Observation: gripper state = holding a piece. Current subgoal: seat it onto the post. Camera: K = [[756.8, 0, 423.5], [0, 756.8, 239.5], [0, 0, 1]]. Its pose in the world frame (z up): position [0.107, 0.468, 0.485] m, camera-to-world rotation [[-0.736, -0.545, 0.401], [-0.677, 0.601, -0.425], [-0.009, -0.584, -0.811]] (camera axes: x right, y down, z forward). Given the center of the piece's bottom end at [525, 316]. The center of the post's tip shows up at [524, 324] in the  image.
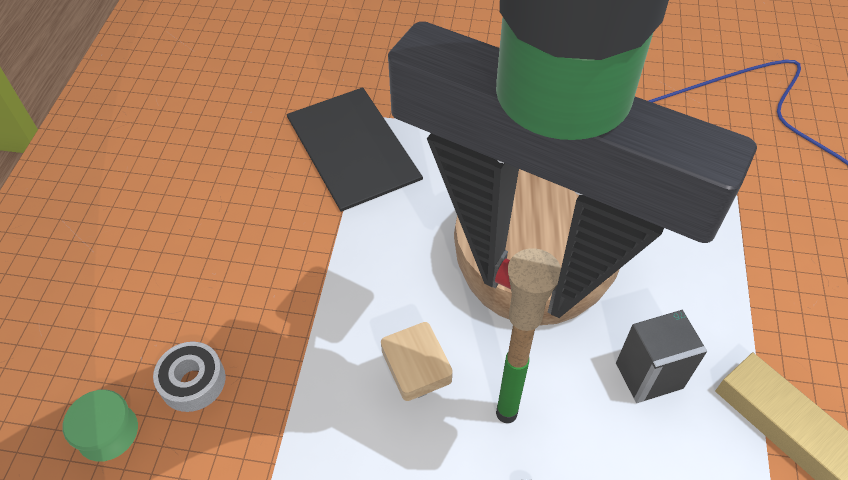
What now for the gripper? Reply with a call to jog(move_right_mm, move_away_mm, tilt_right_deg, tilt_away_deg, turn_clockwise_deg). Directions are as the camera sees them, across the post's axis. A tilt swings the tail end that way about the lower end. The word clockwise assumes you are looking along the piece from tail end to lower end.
jog(0.3, -0.2, 0, 0, 0)
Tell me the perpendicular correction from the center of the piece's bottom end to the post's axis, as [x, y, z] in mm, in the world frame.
[-0.4, 0.1, 0.0]
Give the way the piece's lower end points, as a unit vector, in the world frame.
[0.00, 0.00, -1.00]
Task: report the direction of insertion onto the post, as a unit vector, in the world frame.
[0.00, 0.00, -1.00]
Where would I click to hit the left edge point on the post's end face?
[513, 321]
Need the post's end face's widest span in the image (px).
23 px
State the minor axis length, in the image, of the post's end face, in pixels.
19 px
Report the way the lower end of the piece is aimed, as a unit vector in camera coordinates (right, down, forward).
[0.01, 0.58, 0.81]
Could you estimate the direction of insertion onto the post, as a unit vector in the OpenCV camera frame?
[0.01, 0.58, 0.81]
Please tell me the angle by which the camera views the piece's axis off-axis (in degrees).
31°
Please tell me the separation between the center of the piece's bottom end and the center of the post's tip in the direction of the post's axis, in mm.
8.0 mm
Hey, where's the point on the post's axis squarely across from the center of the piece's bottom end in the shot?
[526, 316]
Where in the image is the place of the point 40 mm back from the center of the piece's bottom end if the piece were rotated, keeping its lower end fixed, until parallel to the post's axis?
[533, 275]
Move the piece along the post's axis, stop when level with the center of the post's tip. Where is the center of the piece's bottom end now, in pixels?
[524, 323]
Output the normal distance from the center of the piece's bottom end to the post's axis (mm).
0.4 mm
